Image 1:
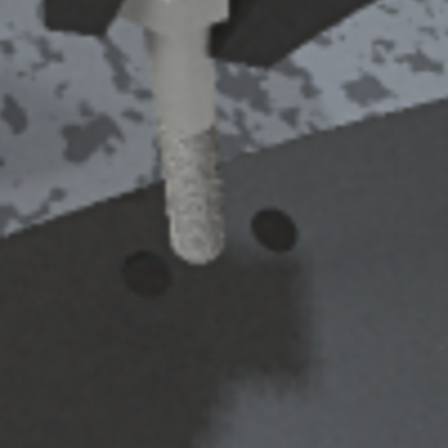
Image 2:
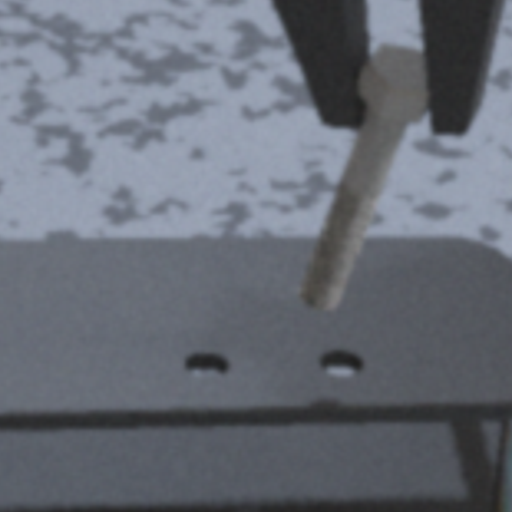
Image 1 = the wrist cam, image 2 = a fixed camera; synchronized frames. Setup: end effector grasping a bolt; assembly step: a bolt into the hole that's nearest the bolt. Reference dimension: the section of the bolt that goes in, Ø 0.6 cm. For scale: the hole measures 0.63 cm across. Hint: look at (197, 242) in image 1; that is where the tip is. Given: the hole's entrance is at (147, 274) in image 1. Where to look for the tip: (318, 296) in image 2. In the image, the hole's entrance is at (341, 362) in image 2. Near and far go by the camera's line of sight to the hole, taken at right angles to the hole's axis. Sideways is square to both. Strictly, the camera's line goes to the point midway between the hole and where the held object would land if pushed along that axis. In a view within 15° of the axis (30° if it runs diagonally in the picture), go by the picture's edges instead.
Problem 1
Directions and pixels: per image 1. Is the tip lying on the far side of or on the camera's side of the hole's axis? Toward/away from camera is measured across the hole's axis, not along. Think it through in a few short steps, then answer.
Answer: Image 1: tip at (197, 242), hole at (147, 274)
Image 2: tip at (318, 296), hole at (341, 362)
Let g be the gap along the axis, d the offset away from image 1's camera, and s the offset to the right in image 1
s ≈ 3.4 mm
In image 1 it looks 6.1 mm out along the axis: 0.44 g + 0.9 d - 0.03 s = 6.1
In image 2 it looks 8.7 mm out along the axis: 0.85 g - 0.4 d + 0.35 s = 8.7
Solving: g = 9.8 mm, d = 2.1 mm
So: far side
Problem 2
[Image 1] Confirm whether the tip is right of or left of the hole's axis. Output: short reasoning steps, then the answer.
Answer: Tip at (197, 242), hole at (147, 274)
Gap along the axis ≈ 9.9 mm
Pushed straight in, it lands at (178, 275)
Its miss has a component of 28.0 px right
Scale that way ≈ 8.31 px/mm
Offset = 28.0 / 8.31 = 3.4 mm
So: right
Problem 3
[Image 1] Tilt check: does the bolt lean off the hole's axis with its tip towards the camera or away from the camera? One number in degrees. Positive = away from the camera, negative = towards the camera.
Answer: -1
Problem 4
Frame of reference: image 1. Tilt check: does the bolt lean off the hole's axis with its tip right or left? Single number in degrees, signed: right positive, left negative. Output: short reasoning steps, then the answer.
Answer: Tip at (197, 242)
30 mm back along its center line: (180, 59)
If it were straight, that would be at (273, 106)
The difference has a component of 104.7 px left
At about 11.53 px/mm, that's 104.7 / 11.53 = 9.1 mm
Its rear end leans asin(9.1 / 30) = 18° that way, so its tip points right
So: 18
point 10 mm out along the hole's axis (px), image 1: (164, 240)
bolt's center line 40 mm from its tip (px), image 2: (399, 84)
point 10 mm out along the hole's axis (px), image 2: (346, 301)
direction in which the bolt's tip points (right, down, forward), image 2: [-0.33, 0.57, 0.75]
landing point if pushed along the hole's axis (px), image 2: (313, 357)
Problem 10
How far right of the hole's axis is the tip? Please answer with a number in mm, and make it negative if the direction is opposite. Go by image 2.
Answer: -3.9
